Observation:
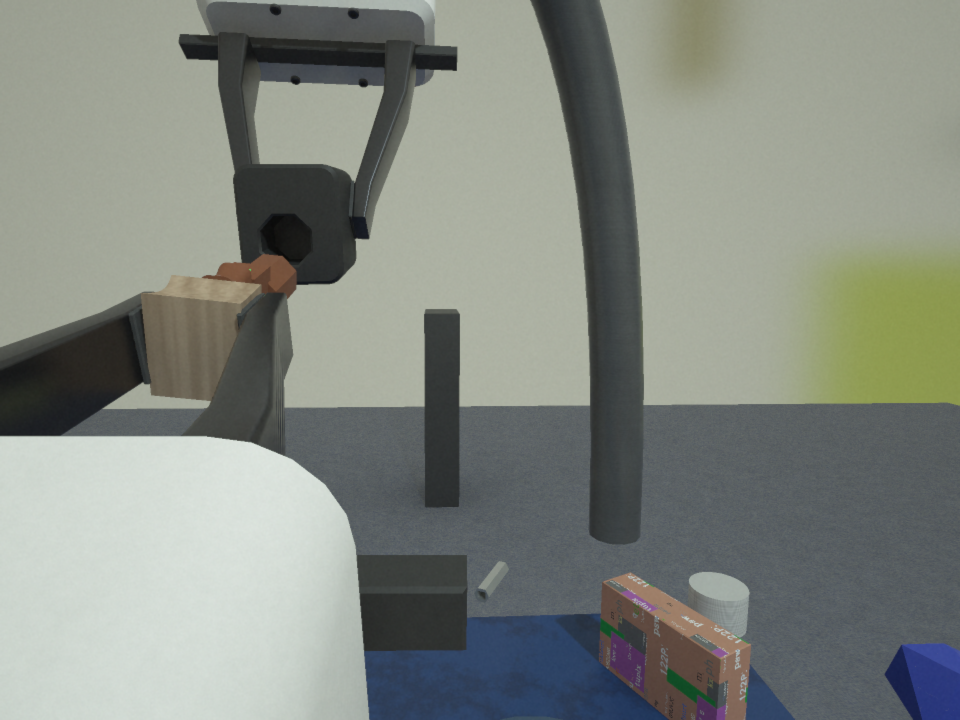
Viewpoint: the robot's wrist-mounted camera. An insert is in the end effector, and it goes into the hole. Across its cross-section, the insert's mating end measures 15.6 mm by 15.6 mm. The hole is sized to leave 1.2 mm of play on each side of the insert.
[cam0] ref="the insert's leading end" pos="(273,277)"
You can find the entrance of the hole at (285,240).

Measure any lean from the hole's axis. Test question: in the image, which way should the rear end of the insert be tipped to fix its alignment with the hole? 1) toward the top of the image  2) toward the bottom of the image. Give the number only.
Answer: 1

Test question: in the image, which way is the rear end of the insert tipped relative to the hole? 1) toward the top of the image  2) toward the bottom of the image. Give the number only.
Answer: 2

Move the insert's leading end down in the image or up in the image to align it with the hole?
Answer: up
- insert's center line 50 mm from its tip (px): (219,327)
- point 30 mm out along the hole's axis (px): (264,248)
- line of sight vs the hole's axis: 13°
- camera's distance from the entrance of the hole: 23.1 cm
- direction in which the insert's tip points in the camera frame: [-0.02, -0.39, 0.92]

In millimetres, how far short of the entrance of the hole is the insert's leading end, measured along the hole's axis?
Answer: Can't tell exactly when looking along the axis: probably 7 to 32 mm. A look from the side would settle it.
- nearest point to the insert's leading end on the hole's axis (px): (272,245)
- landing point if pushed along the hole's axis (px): (286,269)
